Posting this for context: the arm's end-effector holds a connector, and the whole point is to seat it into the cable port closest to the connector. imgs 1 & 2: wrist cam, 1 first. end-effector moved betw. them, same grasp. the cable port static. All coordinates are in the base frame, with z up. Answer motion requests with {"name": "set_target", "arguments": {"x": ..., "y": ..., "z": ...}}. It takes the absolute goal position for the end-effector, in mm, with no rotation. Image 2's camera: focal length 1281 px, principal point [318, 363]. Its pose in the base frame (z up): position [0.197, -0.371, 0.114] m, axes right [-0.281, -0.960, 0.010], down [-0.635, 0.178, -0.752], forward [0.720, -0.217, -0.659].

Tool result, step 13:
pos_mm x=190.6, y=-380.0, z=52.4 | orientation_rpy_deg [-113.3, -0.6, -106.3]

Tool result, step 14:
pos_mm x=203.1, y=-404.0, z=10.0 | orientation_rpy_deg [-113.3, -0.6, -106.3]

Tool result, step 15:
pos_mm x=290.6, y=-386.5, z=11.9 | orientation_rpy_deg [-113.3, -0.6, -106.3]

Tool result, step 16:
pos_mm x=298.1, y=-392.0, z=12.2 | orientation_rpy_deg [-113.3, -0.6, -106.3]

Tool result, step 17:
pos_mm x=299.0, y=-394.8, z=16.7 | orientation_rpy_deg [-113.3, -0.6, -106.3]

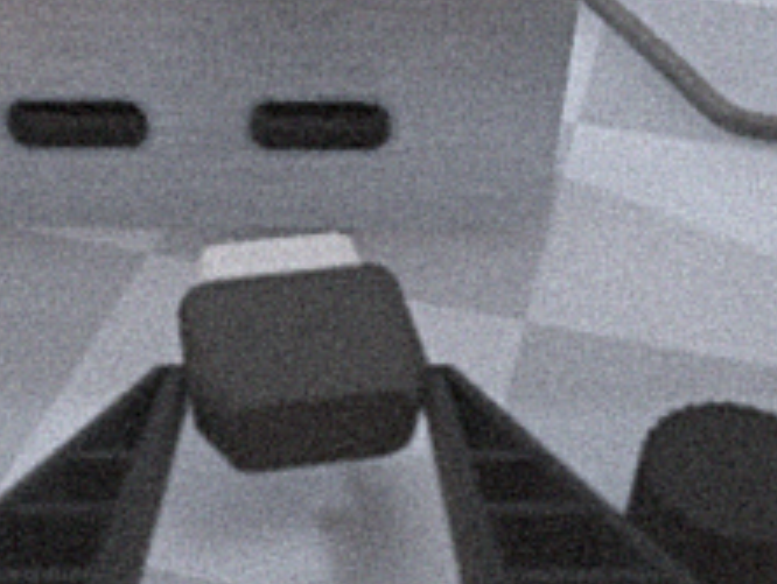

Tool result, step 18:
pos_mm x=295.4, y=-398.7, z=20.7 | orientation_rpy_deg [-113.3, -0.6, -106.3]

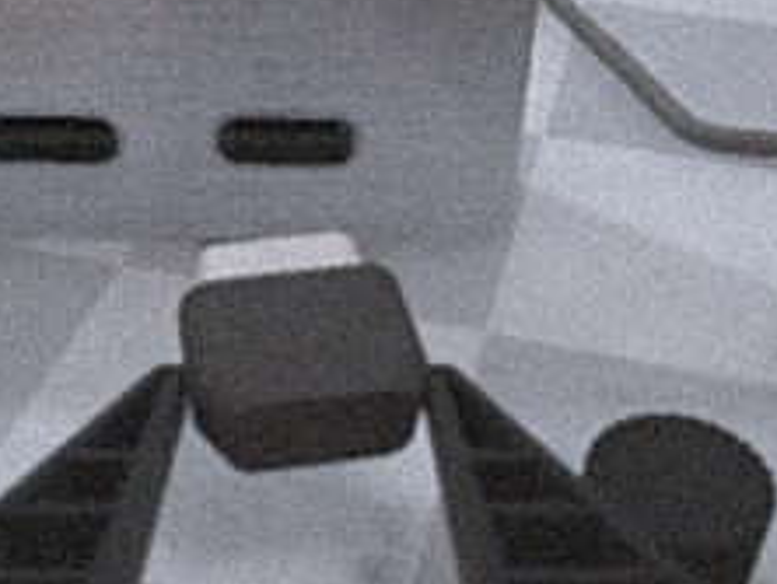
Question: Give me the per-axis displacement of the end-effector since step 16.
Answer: x=-2.7, y=-6.7, z=8.5
